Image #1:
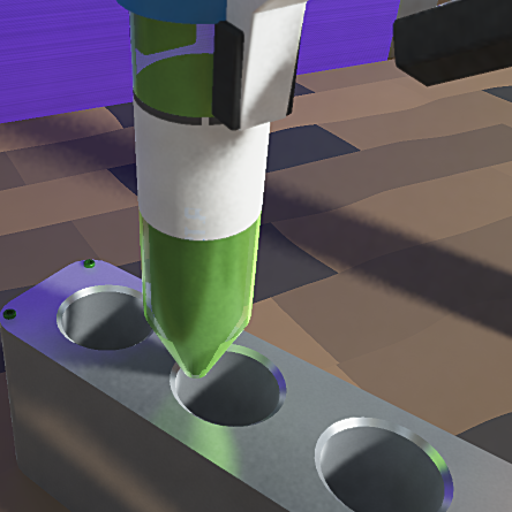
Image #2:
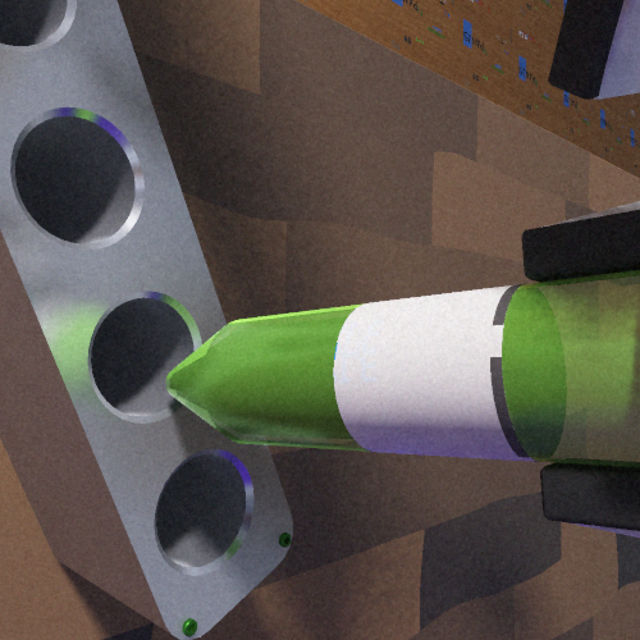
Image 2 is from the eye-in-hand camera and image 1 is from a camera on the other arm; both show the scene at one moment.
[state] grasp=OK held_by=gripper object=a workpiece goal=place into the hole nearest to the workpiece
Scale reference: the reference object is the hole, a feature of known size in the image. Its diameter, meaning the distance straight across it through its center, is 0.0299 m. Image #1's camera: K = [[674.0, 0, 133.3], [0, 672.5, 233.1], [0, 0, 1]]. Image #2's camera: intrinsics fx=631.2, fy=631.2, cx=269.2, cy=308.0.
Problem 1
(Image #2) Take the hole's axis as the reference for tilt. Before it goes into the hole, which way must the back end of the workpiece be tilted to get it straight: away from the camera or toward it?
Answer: The back end must be tilted 5° toward the camera.
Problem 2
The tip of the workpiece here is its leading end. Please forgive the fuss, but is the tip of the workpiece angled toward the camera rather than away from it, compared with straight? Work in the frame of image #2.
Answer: Yes
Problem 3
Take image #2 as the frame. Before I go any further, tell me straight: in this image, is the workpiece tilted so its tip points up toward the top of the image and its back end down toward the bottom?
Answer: No
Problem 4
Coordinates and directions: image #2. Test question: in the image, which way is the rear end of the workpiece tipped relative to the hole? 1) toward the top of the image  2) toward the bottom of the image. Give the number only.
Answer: 1
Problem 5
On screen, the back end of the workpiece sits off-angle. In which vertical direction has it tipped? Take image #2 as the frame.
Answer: Up
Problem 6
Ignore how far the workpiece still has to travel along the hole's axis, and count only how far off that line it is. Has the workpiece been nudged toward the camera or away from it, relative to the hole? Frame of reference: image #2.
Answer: Away from it
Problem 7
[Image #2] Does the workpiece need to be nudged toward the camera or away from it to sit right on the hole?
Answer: Toward it
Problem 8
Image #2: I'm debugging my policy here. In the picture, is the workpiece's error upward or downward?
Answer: Downward
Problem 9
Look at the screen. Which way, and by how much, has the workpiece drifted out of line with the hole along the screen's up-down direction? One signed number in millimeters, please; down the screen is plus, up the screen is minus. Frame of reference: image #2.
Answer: +5.9 mm
